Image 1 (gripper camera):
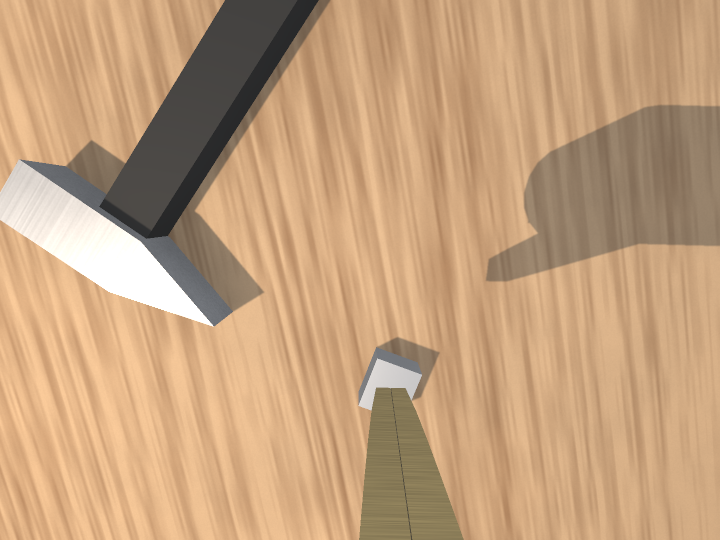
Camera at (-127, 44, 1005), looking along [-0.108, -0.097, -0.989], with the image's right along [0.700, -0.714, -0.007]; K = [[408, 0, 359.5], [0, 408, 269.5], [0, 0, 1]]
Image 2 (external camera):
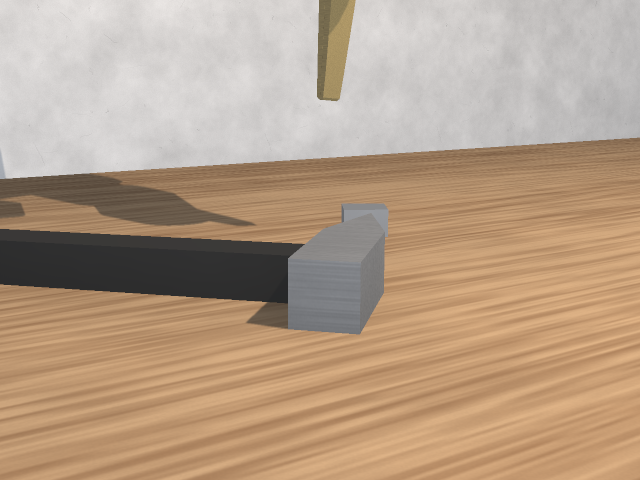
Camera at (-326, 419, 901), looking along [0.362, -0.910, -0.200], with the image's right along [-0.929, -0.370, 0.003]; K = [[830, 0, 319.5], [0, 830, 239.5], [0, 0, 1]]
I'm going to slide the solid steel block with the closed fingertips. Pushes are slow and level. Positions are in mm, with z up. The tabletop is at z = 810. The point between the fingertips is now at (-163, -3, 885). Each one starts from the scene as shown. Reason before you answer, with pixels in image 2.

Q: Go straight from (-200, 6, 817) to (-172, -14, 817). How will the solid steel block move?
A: Center of mass: (364, 220)
Path: (388, 232) to (350, 222)
Looking along the push, its line passes 11 mm left of the center of mass.
Pushing on the left turns it clockwise.
Answer: It slides, and turns clockwise by about 25° (seen from above).

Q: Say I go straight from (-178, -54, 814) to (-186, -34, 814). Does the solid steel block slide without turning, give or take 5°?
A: Center of mass: (364, 220)
Path: (381, 217) to (384, 224)
Looking along the push, its line passes 12 mm left of the center of mass.
Pushing on the left turns it clockwise.
Answer: No.

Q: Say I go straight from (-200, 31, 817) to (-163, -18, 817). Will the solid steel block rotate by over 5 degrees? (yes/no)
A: Center of mass: (364, 220)
Path: (372, 241) to (337, 220)
Looking along the push, its line passes 14 mm left of the center of mass.
Pushing on the left turns it clockwise.
Answer: yes

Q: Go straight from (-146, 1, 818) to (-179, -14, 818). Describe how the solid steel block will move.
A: Center of mass: (364, 220)
Path: (297, 222) to (362, 222)
Looking along the push, its line passes 10 mm right of the center of mass.
Pushing on the right turns it counterclockwise.
Answer: It slides, and turns counterclockwise by about 40° (seen from above).

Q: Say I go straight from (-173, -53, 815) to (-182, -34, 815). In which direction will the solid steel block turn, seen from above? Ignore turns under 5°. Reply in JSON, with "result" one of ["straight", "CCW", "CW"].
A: Center of mass: (364, 220)
Path: (374, 216) to (377, 222)
Looking along the push, its line passes 9 mm left of the center of mass.
Pushing on the left turns it clockwise.
Answer: {"result": "CW"}
